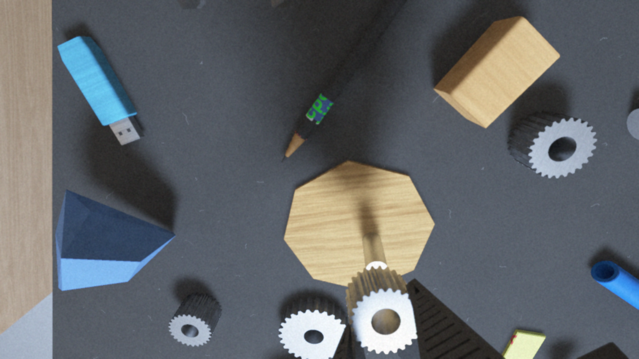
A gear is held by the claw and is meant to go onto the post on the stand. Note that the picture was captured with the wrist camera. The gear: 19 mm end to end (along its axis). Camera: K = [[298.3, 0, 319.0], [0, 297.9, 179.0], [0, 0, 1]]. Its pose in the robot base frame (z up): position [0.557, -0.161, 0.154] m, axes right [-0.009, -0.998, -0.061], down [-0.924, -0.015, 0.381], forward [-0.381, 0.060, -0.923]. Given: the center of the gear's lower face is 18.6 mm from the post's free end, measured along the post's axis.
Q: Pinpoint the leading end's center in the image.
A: [376, 294]

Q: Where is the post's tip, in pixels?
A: [377, 270]

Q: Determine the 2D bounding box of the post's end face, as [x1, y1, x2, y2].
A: [365, 261, 388, 279]

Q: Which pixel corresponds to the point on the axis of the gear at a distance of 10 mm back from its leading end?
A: [381, 307]

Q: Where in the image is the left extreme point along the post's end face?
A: [365, 272]

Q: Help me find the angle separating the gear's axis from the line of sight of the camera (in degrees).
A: 33

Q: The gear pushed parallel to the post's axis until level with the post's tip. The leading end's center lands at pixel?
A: [372, 267]

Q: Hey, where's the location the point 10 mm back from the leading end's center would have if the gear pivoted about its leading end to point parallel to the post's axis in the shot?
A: [379, 311]

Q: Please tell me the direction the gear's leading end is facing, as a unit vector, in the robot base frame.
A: [-0.21, 0.06, -0.98]

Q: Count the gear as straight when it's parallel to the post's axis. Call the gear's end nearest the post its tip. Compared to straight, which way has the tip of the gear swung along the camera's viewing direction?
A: Away from the camera

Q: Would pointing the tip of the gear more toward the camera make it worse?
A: No

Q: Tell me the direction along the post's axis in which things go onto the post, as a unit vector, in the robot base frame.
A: [0.00, 0.00, -1.00]

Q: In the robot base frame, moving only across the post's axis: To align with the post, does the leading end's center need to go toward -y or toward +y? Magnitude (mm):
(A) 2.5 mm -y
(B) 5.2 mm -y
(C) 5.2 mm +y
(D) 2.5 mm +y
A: A

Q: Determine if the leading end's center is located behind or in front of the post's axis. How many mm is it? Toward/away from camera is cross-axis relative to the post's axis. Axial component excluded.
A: 2.5 mm in front

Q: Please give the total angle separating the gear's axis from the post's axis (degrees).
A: 13
